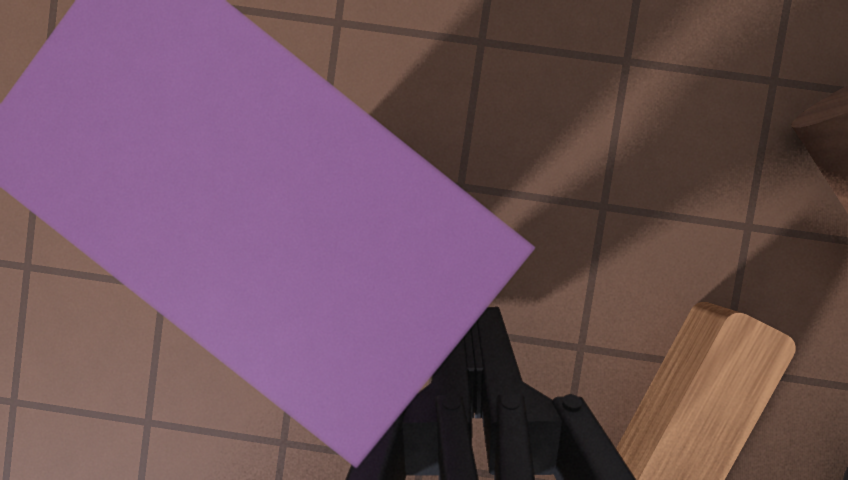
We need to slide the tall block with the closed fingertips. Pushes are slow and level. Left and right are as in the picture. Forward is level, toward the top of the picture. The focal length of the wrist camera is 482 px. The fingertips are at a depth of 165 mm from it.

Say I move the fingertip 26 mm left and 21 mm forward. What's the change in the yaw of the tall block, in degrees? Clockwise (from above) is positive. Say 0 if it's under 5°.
21

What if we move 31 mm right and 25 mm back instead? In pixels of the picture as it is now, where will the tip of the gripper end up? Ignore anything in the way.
[556, 402]

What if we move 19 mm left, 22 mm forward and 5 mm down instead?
[414, 266]

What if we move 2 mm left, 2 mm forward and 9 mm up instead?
[464, 329]
